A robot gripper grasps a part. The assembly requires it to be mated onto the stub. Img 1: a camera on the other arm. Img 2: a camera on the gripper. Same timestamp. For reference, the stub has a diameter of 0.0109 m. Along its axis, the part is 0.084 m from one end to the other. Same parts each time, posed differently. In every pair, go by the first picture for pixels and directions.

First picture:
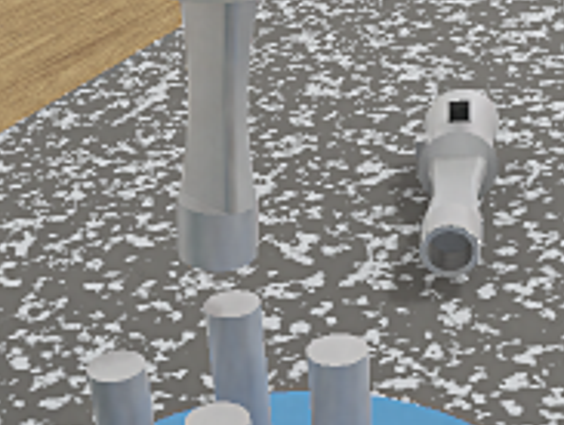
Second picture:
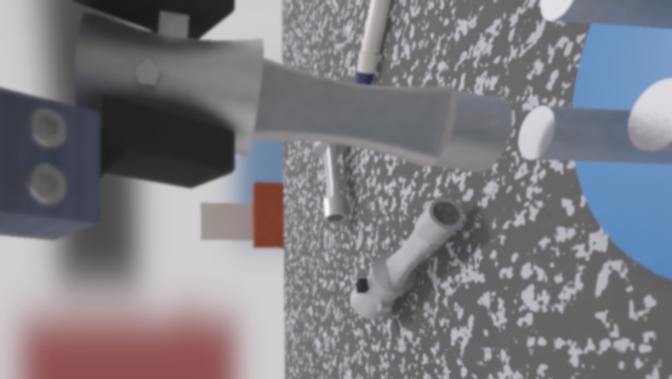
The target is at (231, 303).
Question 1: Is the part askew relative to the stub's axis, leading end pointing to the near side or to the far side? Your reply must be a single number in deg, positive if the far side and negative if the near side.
3
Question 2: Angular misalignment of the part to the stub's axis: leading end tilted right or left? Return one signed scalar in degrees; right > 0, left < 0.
-6
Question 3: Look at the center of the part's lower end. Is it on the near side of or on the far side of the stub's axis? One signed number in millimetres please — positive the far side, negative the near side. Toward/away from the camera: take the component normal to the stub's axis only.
0
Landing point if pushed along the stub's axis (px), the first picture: (223, 304)
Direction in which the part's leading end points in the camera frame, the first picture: [0.04, 0.82, 0.57]

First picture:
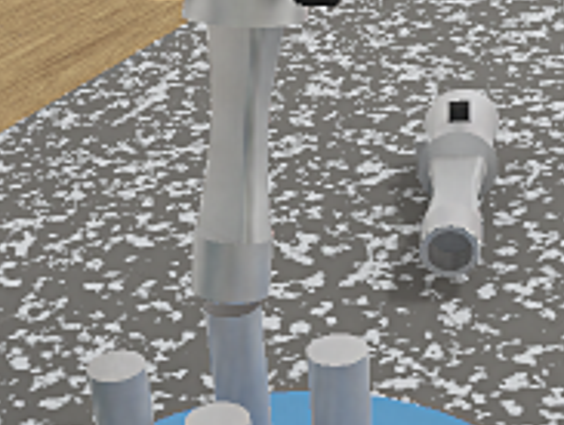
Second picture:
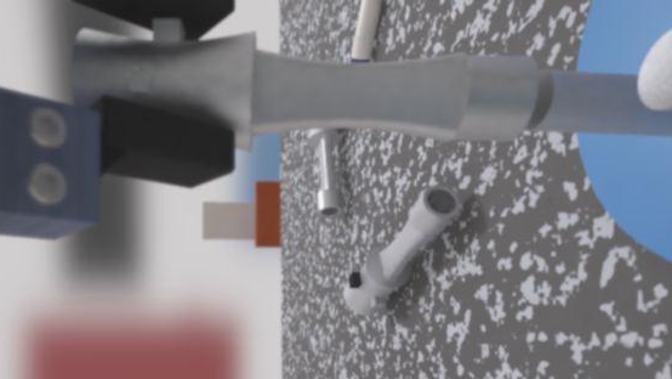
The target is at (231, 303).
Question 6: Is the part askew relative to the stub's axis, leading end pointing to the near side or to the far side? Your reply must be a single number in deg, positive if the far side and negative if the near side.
-7
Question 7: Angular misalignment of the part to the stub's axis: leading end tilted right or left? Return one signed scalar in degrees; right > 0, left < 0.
-9
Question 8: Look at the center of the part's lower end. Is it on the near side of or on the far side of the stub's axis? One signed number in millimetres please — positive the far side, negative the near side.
0
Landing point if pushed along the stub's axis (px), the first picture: (231, 303)
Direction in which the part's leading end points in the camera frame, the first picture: [-0.01, 0.90, 0.43]

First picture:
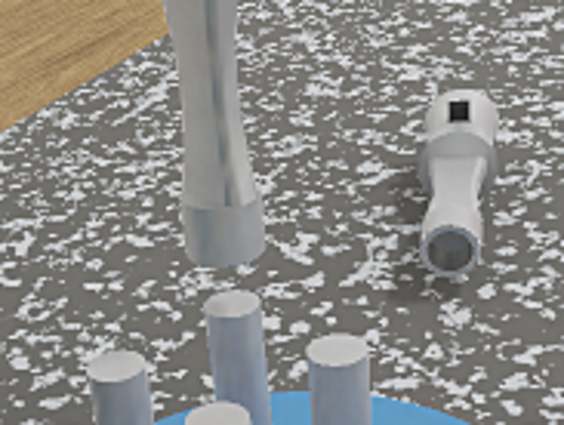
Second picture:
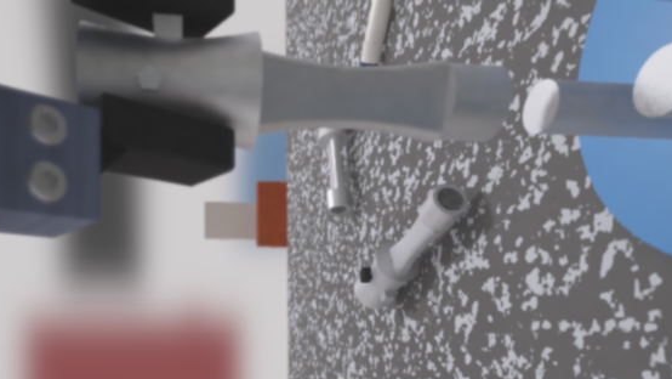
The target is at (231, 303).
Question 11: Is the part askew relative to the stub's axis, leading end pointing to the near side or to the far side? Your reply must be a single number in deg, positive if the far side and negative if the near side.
0
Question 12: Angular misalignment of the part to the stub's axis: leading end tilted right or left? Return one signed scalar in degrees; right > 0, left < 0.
0
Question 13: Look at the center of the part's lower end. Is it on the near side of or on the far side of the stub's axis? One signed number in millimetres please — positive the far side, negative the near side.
0
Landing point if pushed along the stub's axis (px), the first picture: (231, 303)
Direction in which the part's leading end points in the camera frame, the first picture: [0.14, 0.84, 0.52]

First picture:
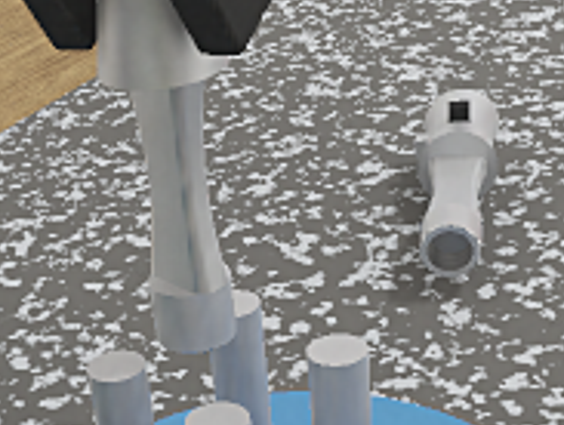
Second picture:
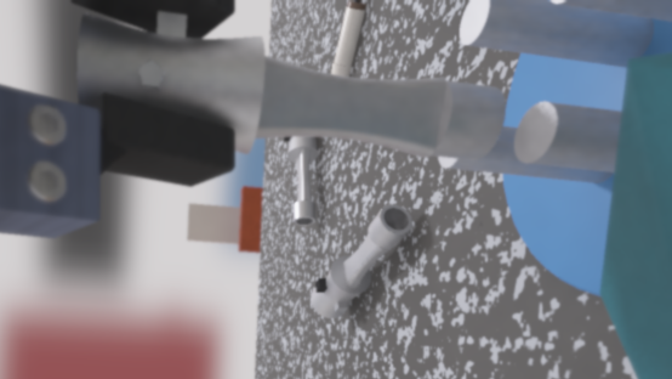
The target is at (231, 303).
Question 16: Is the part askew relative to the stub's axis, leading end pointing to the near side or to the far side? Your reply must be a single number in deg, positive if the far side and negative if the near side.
0
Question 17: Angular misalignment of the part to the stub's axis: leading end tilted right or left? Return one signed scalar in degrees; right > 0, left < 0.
0
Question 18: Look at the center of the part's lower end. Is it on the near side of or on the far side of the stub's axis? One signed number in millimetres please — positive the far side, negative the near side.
-10
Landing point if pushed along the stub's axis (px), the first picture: (196, 334)
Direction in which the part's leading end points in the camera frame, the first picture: [0.14, 0.84, 0.52]
